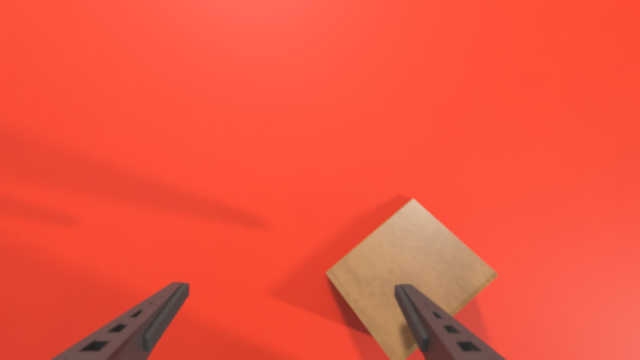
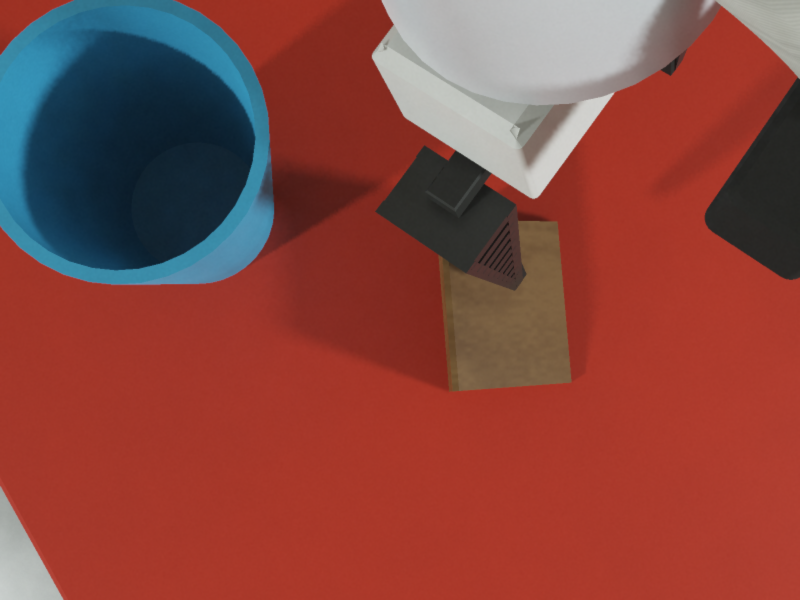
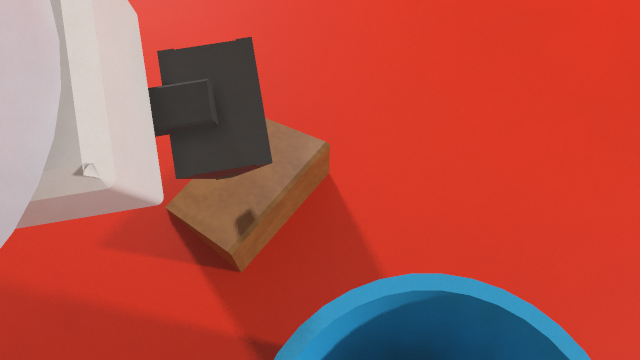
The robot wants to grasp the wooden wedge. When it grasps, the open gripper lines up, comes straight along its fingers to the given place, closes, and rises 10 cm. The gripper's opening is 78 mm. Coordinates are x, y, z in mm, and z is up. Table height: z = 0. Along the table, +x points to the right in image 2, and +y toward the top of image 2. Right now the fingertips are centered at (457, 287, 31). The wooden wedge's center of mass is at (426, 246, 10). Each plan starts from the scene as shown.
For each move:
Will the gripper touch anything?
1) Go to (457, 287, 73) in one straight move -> No.
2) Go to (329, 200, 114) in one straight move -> No.
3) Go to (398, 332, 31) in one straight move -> Yes.
